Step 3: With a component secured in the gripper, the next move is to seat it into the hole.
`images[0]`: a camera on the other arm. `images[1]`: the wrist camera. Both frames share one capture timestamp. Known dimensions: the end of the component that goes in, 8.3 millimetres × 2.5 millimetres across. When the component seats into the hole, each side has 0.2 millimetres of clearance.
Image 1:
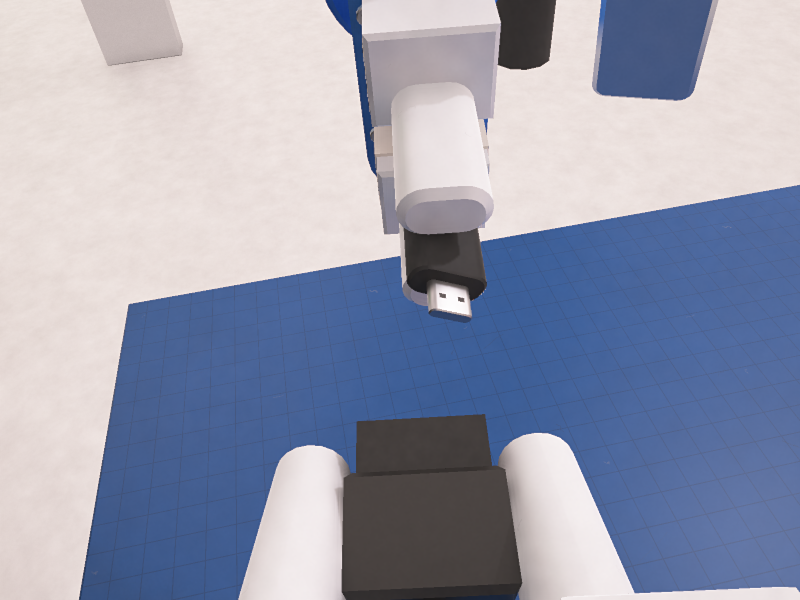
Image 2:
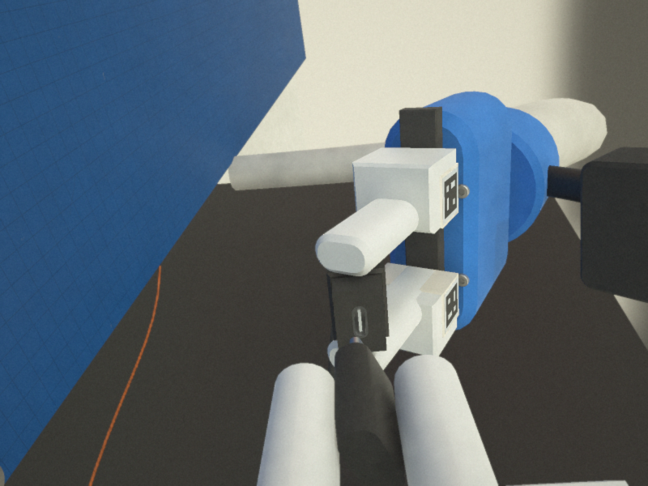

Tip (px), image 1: (450, 316)
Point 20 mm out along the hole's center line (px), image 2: (364, 369)
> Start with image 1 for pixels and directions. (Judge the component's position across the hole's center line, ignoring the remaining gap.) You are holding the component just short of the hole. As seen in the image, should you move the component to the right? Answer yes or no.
No
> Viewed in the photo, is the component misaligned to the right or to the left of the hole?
Right
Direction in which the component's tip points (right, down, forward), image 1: [0.03, 0.79, -0.62]
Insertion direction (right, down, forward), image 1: [0.03, 0.79, -0.62]
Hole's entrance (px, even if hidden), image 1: (421, 436)
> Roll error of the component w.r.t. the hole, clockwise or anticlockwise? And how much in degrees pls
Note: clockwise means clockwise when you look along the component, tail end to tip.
Anticlockwise, 24°
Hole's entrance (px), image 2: (360, 322)
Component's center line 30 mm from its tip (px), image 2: (371, 462)
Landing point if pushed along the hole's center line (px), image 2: (357, 300)
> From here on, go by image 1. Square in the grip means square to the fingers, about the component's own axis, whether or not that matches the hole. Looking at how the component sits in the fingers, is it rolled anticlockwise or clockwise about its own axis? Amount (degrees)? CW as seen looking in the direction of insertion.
Anticlockwise, 24°
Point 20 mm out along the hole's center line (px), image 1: (414, 329)
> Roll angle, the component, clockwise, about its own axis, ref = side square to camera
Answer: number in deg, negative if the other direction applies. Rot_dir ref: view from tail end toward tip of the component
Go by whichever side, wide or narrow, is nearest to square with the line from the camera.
-29
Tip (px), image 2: (361, 351)
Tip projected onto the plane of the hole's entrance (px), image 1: (463, 434)
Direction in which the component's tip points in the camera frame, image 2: [0.04, -0.36, 0.93]
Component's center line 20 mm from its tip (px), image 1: (441, 234)
